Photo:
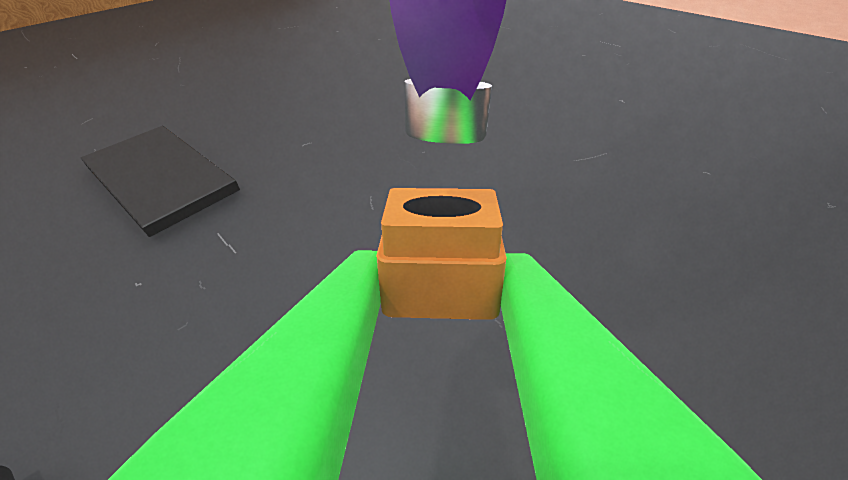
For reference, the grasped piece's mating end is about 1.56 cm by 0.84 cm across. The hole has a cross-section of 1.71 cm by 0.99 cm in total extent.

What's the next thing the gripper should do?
Turn the grasped piece 7° anticlockwise, as seen from its rear end. Move the grasped piece 2 mm away from the viewer. Then guide it straight in.

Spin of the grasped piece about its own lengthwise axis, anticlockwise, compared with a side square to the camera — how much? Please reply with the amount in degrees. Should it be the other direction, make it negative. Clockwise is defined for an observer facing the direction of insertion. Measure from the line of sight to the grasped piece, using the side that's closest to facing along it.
-7
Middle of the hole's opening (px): (441, 205)
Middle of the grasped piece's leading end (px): (444, 136)
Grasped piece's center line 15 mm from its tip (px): (449, 50)
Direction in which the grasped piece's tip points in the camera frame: [-0.02, 0.84, 0.54]
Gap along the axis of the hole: 16 mm
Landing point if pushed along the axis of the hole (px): (443, 210)
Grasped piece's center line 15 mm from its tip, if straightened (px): (446, 50)
